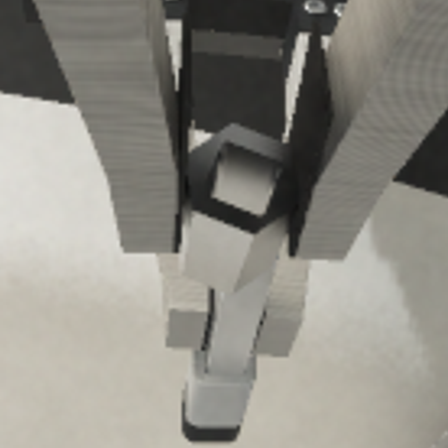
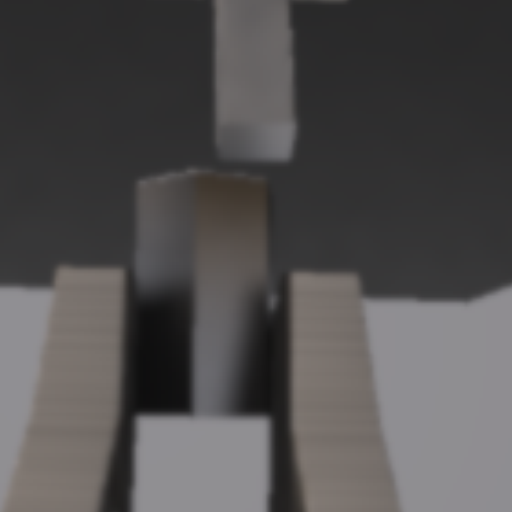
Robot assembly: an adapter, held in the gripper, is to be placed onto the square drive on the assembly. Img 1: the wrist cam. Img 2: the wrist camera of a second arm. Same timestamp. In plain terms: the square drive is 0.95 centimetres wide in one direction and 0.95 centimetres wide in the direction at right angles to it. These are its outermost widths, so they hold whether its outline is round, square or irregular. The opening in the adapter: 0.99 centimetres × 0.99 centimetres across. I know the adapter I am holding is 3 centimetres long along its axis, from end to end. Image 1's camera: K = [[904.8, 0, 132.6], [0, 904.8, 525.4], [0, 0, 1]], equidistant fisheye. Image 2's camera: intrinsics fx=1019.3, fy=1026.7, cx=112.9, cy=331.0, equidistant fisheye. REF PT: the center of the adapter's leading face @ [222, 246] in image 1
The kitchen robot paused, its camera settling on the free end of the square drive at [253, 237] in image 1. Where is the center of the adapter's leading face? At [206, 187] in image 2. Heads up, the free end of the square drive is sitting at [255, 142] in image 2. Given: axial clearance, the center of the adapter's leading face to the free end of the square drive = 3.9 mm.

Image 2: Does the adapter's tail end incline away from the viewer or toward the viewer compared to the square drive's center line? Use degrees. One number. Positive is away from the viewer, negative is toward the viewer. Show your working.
If it were straight, the adapter would be seen about 63° from end-on
It's seen about 77° from end-on
Its tail end leans 77 - 63 = 14° away from the viewer, so its leading end points toward the viewer
Final answer: 14
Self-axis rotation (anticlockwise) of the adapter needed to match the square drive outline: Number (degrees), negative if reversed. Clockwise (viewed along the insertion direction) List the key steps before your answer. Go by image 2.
Across its leading end, its midline runs from [141, 181] to [268, 194]
Matched to the square drive, that would run from [138, 187] to [274, 188]
So it's rolled about 21° clockwise
Final answer: 21
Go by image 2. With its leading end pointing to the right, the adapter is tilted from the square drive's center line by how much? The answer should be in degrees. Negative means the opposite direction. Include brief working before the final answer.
Leading end at [206, 187]
20 mm back along its center line: [205, 341]
If it were straight, that would be at [207, 333]
The difference has a component of 2.6 px to the left
At about 7.94 px/mm, that's 2.6 / 7.94 = 0.3 mm
Its tail end leans asin(0.3 / 20) = 1° that way, so its leading end points to the right
Final answer: 1
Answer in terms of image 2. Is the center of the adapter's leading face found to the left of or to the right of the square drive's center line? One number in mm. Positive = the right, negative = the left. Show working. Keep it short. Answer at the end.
Leading end at [206, 187], square drive at [255, 142]
Gap along the axis ≈ 3.9 mm
Pushed straight on, it lands at [206, 161]
Its miss has a component of 49.9 px to the left
Scale that way ≈ 7.68 px/mm
Offset = 49.9 / 7.68 = 6.5 mm
Final answer: -6.5
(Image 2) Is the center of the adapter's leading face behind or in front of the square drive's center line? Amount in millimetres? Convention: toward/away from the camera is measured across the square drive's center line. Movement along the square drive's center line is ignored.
5.0 mm behind
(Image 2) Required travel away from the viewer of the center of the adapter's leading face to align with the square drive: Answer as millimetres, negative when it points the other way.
-5.0
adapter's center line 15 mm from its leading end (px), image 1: [232, 215]
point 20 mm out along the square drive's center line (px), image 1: [268, 170]
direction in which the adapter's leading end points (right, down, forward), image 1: [-0.01, 0.06, 1.00]
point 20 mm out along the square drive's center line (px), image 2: [259, 288]
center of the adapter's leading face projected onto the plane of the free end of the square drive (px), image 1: [220, 258]
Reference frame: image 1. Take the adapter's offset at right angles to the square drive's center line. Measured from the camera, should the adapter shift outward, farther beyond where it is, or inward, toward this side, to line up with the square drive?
Outward
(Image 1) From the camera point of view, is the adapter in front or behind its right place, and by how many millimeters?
In front, 6.4 mm
